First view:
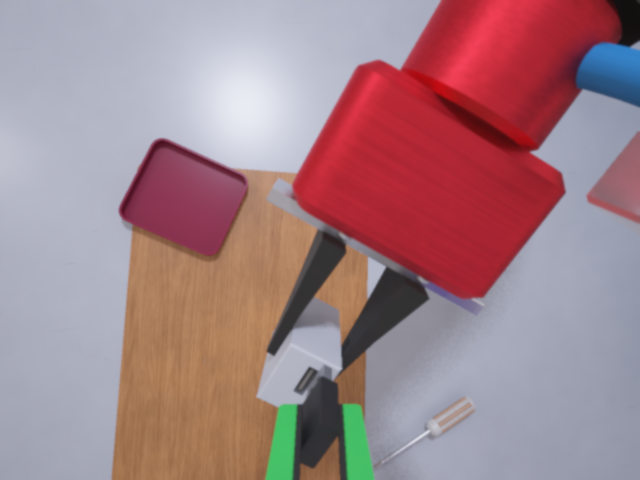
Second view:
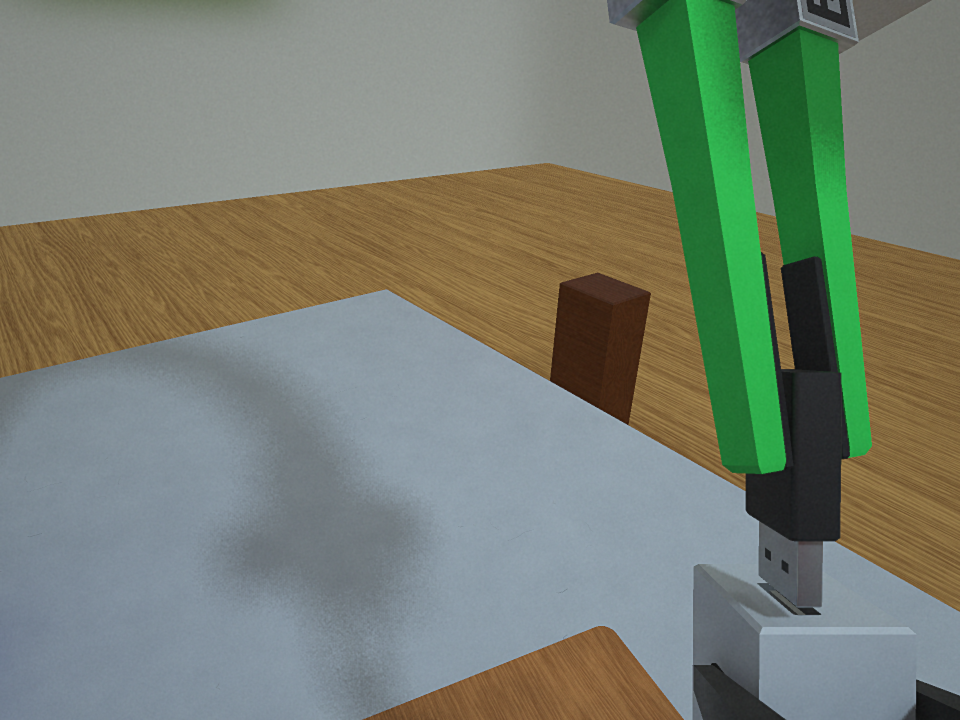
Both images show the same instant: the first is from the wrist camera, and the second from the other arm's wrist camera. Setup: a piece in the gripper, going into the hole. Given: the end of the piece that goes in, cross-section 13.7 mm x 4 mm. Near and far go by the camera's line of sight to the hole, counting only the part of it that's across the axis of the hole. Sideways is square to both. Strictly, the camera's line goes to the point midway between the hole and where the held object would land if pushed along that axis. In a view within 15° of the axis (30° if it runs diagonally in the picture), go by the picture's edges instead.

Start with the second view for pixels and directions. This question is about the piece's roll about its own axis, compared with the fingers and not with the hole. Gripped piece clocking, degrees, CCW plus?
-30°

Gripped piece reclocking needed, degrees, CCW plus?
+30°

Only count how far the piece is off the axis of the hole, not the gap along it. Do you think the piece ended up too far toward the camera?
Yes

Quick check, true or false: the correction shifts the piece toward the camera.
False

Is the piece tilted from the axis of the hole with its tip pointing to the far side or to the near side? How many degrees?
0 degrees

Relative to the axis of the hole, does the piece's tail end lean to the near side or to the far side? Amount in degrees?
0 degrees
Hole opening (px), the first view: (305, 381)
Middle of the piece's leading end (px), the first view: (319, 378)
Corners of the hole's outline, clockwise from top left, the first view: (309, 366), (319, 370), (302, 395), (292, 391)
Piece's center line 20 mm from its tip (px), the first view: (318, 412)
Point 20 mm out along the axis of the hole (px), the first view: (302, 414)
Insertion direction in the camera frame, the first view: [0.02, -0.31, 0.95]
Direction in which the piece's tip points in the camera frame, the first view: [0.02, -0.31, 0.95]
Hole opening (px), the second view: (787, 598)
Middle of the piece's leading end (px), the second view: (788, 591)
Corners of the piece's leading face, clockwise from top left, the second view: (757, 576), (780, 576), (822, 608), (796, 608)
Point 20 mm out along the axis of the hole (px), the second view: (788, 483)
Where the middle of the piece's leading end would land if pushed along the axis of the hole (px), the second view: (788, 613)
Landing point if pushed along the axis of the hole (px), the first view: (319, 372)

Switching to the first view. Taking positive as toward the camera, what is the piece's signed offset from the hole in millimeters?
+4.5 mm

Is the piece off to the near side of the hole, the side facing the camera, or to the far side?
near
